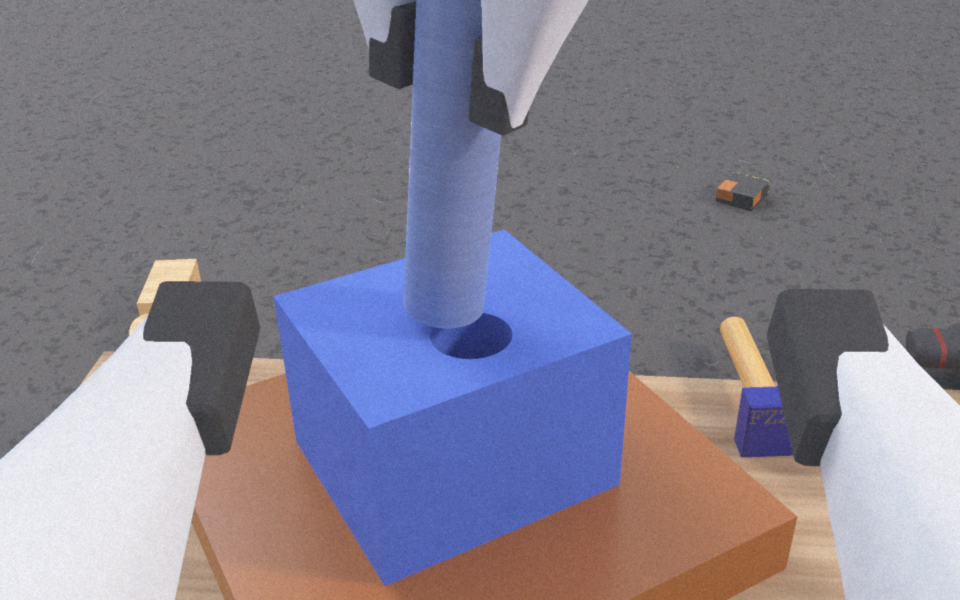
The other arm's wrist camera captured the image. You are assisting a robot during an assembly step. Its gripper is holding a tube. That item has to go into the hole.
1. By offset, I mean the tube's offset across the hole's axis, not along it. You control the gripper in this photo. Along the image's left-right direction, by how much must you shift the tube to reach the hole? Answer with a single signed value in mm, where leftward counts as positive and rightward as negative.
-5.6 mm

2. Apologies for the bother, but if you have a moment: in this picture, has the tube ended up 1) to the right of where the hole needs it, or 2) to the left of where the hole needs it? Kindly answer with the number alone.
2

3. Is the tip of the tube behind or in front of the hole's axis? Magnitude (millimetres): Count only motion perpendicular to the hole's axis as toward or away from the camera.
behind, 5.9 mm

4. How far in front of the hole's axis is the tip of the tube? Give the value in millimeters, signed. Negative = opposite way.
-5.9

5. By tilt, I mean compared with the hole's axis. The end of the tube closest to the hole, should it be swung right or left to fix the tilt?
It should be swung right.
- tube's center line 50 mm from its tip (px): (459, 84)
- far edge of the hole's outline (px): (469, 312)

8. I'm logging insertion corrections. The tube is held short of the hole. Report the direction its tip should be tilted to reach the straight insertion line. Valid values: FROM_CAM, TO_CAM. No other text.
TO_CAM
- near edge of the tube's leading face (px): (443, 328)
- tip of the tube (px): (443, 304)
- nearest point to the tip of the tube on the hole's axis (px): (470, 318)
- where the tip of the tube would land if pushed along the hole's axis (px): (444, 320)
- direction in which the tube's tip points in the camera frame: [-0.08, 0.82, 0.57]
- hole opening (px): (471, 334)
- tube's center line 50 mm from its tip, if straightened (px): (433, 81)
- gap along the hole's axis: 4.1 mm
